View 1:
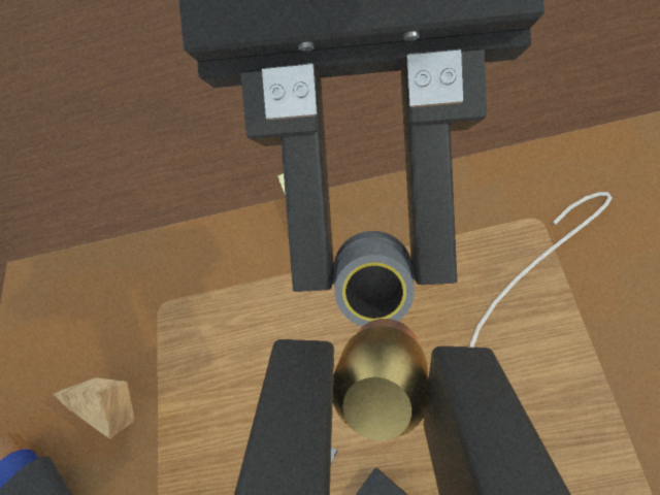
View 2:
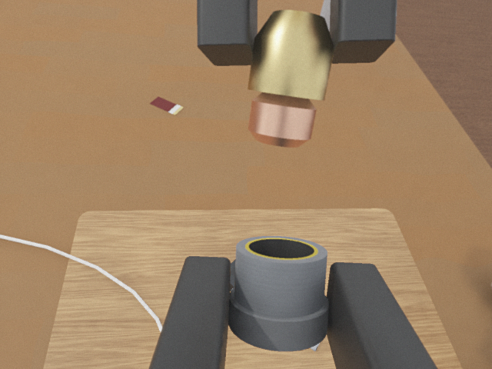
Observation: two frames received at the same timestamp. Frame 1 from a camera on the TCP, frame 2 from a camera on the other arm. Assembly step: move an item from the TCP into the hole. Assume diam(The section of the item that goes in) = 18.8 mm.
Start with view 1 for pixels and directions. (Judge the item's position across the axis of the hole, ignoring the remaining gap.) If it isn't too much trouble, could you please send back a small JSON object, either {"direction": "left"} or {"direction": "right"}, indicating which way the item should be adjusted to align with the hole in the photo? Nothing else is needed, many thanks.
{"direction": "left"}
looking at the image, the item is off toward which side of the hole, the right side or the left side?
the right side
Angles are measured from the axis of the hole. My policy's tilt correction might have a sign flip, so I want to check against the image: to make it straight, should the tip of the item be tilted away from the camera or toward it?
The tip should be tilted toward the camera.
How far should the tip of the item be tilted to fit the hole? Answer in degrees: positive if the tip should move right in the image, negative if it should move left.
-6°
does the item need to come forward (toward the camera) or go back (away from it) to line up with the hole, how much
forward, 4 mm
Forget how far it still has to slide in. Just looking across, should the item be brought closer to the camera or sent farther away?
closer
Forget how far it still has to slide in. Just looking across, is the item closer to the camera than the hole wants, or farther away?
farther away
